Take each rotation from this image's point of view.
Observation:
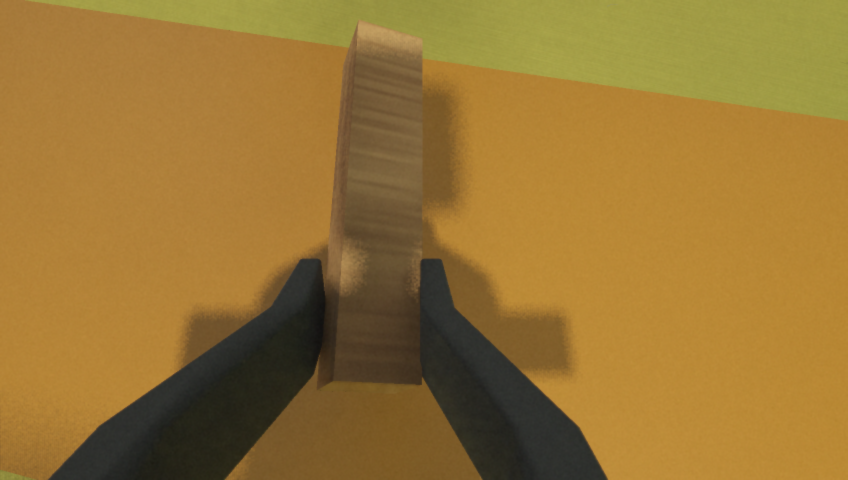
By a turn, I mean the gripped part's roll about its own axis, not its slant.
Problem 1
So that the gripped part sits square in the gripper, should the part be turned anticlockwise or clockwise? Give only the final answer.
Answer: anticlockwise
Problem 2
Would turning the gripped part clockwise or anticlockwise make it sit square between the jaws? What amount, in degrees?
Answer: 21° anticlockwise
